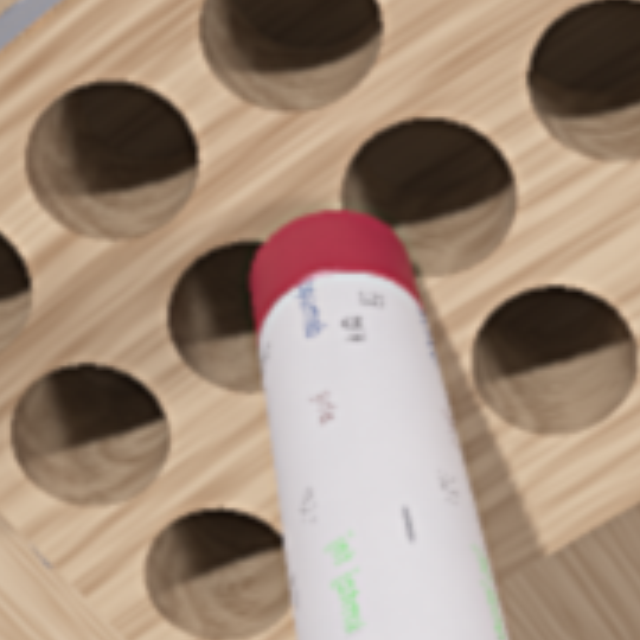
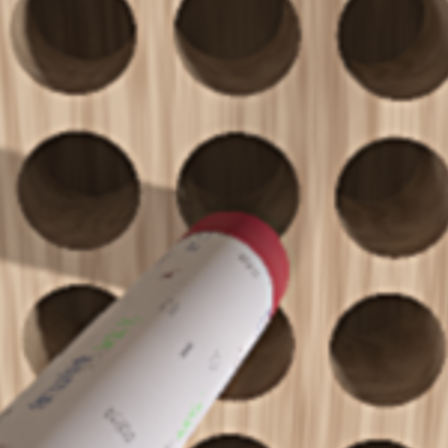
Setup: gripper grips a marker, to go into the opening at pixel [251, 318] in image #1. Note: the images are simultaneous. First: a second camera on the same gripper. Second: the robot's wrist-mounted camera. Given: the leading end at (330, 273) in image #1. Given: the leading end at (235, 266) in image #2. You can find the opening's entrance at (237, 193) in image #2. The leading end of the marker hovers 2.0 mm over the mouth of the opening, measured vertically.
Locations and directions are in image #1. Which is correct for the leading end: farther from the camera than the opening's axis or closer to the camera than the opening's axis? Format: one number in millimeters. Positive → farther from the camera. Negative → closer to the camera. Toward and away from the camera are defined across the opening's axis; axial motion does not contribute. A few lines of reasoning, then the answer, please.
Image #1: leading end at (330, 273), opening at (251, 318)
Image #2: leading end at (235, 266), opening at (237, 193)
Let g be the gap along the axis, d the offset away from image #1's camera, and s the offset to the right in image #1
s ≈ 7.5 mm
In image #1 it looks -6.8 mm out along the axis: 0.35 g + 0.93 d - 0.05 s = -6.8
In image #2 it looks 10.7 mm out along the axis: 0.24 g - 0.81 d + 0.53 s = 10.7
Solving: g = 2.1 mm, d = -7.7 mm
So: -7.7

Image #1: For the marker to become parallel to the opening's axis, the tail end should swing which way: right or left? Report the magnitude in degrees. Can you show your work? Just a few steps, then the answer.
Leading end at (330, 273)
50 mm back along its center line: (385, 555)
If it were straight, that would be at (305, 458)
The difference has a component of 100.0 px right
At about 11.6 px/mm, that's 100.0 / 11.6 = 8.6 mm
Its tail end leans asin(8.6 / 50) = 10° that way, so its leading end points left
So: Left, 10 degrees

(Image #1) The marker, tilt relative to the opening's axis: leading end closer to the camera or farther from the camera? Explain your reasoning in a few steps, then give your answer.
Leading end at (330, 273)
50 mm back along its center line: (385, 555)
If it were straight, that would be at (305, 458)
The difference has a component of 89.9 px farther from the camera
At about 10.17 px/mm, that's 89.9 / 10.17 = 8.8 mm
Its tail end leans asin(8.8 / 50) = 10° that way, so its leading end points closer to the camera
So: Closer
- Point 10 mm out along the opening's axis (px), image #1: (244, 349)
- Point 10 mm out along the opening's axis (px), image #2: (240, 209)
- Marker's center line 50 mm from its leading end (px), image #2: (146, 371)
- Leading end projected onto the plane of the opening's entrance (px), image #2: (234, 262)
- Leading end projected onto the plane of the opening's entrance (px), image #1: (331, 267)

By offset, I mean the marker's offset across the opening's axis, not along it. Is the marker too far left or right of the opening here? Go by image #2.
left

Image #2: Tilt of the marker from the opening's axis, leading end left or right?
Right

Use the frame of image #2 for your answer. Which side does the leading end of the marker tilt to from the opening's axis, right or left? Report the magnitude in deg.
Right, 14 degrees
